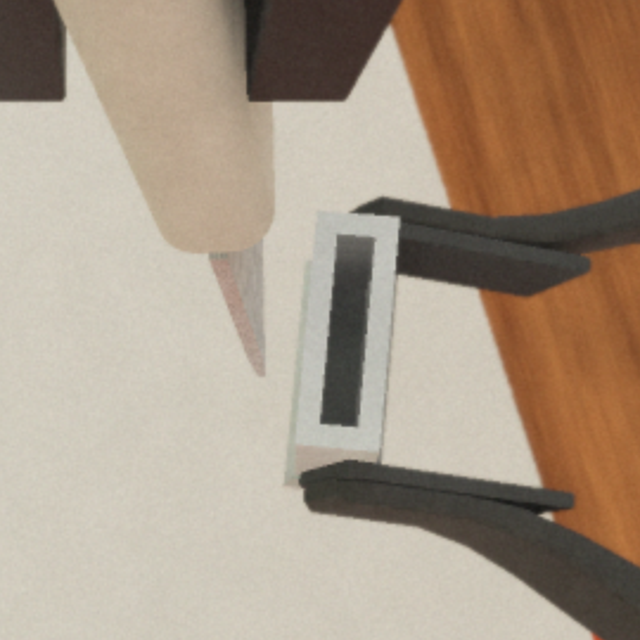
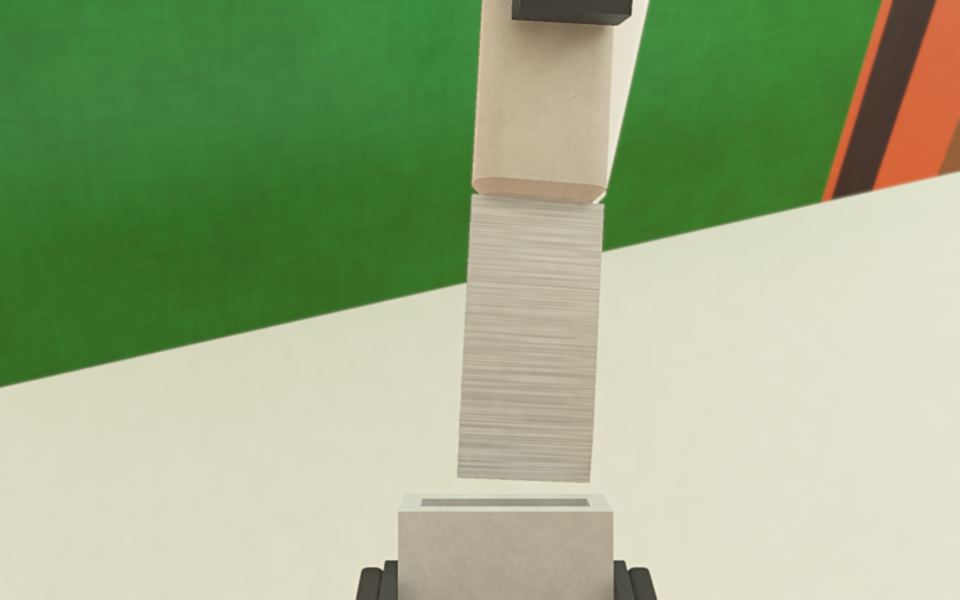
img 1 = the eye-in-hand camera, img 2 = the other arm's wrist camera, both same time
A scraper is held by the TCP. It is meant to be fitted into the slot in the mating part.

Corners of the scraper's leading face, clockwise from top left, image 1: [255, 215], [262, 214], [265, 376], [258, 376]
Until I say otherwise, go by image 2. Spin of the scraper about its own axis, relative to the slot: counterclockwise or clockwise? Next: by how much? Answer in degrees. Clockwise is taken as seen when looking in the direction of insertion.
Counterclockwise, 7°
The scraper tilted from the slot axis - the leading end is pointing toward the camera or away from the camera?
Toward
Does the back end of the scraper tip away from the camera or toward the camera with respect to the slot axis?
Away
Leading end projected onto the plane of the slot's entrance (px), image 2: [523, 485]
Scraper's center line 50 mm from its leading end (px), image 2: [539, 171]
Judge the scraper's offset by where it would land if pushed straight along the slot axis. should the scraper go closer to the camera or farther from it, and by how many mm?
closer to the camera, 11.4 mm
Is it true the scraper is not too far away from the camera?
No
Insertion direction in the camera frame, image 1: [0.11, 0.16, 0.98]
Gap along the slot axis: 0.8 mm
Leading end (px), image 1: [260, 294]
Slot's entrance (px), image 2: [504, 502]
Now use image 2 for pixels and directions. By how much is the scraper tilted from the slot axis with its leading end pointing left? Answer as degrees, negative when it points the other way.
3
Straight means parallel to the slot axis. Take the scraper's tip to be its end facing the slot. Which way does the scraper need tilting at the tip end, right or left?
Right
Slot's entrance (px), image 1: [347, 329]
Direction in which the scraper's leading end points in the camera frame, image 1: [0.18, 0.22, 0.96]
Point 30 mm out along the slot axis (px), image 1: [356, 266]
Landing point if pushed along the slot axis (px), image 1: [260, 296]
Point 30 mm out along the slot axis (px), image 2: [504, 297]
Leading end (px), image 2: [523, 480]
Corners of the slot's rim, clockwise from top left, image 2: [421, 498], [586, 498], [590, 506], [419, 506]
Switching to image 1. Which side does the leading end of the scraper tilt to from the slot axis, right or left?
Right
